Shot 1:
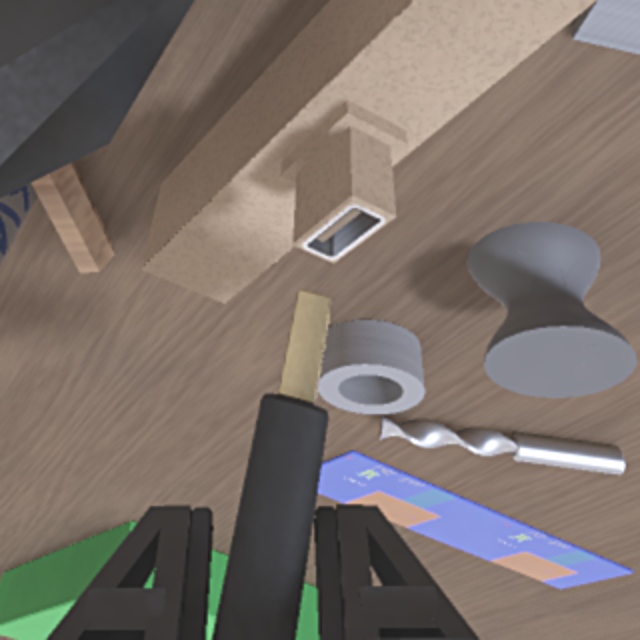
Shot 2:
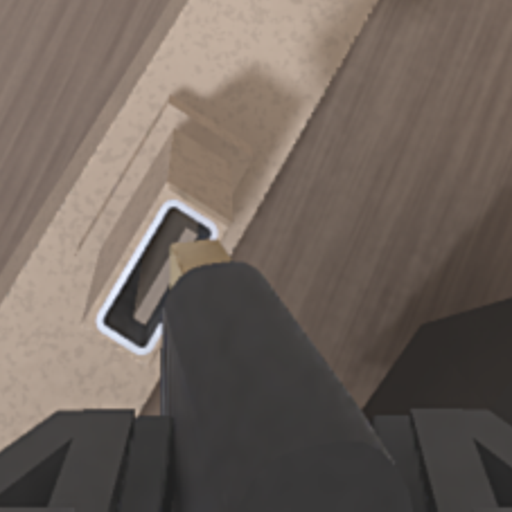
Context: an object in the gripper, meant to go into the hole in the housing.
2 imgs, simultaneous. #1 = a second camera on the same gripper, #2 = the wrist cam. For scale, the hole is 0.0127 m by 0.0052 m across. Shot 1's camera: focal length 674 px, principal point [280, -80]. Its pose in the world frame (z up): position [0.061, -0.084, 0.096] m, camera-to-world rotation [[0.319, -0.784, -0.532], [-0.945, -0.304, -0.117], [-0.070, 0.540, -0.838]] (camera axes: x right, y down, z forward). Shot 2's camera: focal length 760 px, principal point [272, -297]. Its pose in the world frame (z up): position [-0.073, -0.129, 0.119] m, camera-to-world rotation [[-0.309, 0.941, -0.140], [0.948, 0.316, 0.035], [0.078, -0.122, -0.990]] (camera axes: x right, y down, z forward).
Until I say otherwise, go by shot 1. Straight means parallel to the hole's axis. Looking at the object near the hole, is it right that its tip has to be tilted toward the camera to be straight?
No

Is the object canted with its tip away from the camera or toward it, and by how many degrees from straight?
Tip toward the camera, 15°

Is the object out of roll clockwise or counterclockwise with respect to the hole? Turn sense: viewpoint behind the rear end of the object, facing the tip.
counterclockwise

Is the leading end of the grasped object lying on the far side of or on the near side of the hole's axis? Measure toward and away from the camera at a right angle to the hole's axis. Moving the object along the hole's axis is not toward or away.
far side

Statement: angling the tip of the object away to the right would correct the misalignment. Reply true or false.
false

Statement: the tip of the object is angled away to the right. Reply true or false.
true

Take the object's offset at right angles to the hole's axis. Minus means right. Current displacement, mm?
4.0 mm

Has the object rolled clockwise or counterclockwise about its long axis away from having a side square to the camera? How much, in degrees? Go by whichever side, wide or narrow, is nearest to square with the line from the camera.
2° counterclockwise

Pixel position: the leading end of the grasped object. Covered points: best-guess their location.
[314, 303]

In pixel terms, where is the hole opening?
[342, 233]

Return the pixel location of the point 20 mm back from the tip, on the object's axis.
[282, 486]

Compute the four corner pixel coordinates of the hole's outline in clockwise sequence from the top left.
[304, 245], [354, 206], [382, 219], [332, 258]

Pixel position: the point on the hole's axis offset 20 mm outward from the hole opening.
[344, 382]

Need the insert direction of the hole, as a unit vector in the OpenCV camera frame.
[0.07, -0.54, 0.84]

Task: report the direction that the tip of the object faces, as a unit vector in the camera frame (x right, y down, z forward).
[0.23, -0.73, 0.65]

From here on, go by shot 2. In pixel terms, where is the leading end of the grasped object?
[195, 321]

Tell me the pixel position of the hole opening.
[157, 276]

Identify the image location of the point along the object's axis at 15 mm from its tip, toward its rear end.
[225, 398]

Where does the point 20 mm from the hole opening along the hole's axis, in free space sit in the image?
[138, 445]

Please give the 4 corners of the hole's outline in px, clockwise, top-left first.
[170, 203], [214, 230], [144, 350], [99, 322]

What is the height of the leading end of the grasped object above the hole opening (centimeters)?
0.97

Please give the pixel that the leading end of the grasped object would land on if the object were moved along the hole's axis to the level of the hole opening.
[197, 255]

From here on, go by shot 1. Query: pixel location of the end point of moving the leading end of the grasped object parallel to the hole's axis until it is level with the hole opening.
[316, 238]

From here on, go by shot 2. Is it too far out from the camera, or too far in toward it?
Too far in toward the camera, 2.0 mm.

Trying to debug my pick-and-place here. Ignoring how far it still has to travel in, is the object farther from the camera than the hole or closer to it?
Closer

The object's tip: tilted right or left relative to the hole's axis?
left
